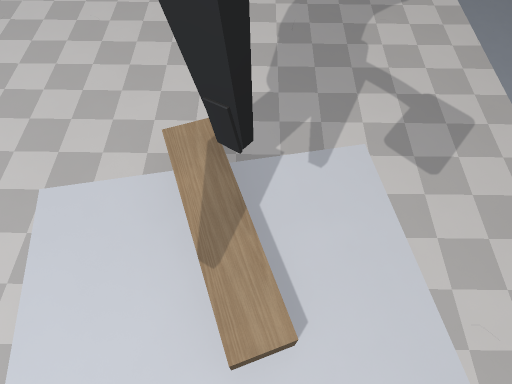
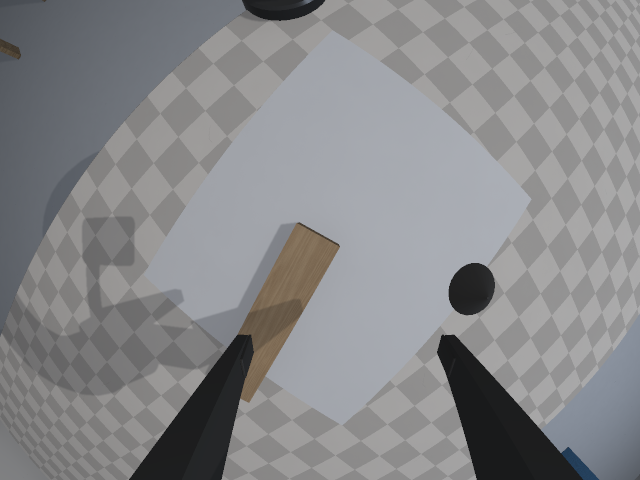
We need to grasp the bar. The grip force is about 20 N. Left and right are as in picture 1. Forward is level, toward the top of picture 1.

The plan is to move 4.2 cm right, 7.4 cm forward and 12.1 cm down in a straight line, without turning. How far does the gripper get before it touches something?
About 12.9 cm
